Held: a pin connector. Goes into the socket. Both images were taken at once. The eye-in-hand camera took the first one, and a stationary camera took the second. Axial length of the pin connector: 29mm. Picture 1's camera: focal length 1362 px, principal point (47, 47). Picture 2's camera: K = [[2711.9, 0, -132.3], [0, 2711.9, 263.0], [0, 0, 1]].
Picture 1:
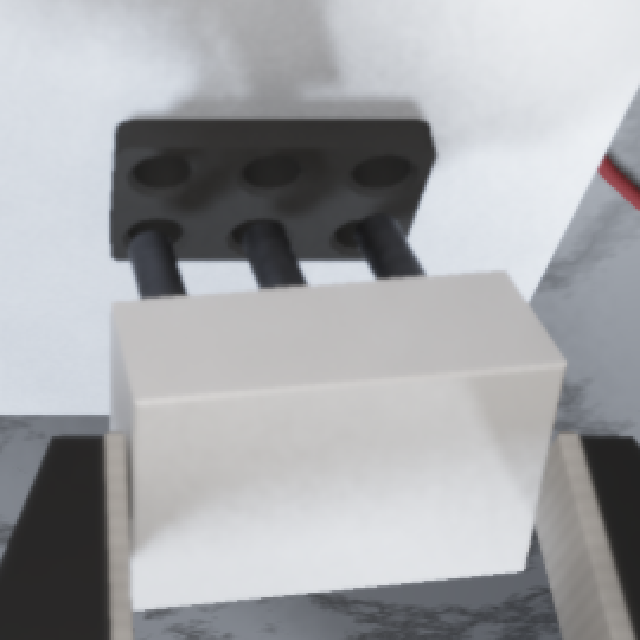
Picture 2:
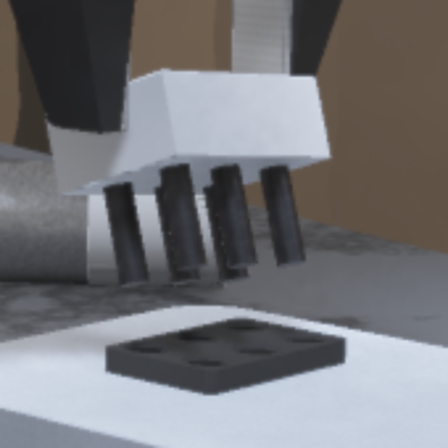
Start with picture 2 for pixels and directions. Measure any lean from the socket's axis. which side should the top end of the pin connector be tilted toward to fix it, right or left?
right

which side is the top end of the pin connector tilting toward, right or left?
left

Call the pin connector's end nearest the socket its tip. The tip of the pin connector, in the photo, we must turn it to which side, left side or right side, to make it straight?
left

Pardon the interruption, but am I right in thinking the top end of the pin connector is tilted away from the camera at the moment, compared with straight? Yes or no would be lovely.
Yes

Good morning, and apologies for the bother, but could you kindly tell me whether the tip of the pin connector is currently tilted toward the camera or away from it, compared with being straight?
Toward

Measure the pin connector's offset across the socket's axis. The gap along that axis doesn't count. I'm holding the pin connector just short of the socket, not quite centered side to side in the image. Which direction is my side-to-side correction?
Rightward.
